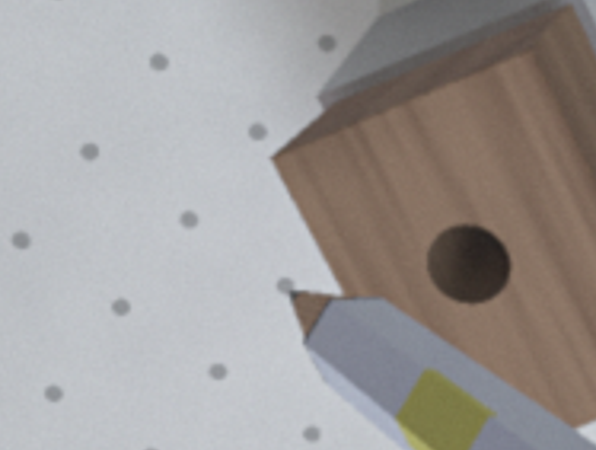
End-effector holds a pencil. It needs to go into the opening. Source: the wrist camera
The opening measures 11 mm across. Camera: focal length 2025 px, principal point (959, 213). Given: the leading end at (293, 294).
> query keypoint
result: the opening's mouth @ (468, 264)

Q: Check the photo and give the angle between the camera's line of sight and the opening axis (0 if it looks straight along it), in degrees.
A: 23 degrees
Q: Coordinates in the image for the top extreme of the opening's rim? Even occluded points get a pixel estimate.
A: (465, 224)
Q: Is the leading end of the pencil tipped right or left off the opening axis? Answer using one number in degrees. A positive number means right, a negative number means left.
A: -33
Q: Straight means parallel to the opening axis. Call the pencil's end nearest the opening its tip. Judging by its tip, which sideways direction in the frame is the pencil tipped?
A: Left
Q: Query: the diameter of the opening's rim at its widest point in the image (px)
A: 86 px
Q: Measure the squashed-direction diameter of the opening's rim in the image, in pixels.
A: 78 px
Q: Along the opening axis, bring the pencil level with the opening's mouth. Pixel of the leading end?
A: (372, 207)
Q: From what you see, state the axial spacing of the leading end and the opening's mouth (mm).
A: 32.7 mm
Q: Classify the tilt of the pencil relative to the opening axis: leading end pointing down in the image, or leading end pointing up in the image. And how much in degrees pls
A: Down, 5 degrees
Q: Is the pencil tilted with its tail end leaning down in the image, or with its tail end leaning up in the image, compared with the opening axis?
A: Up
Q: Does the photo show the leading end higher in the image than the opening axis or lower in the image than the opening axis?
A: Higher
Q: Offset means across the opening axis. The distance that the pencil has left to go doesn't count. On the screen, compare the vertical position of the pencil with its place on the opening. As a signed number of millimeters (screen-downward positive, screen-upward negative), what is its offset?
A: -7.7 mm
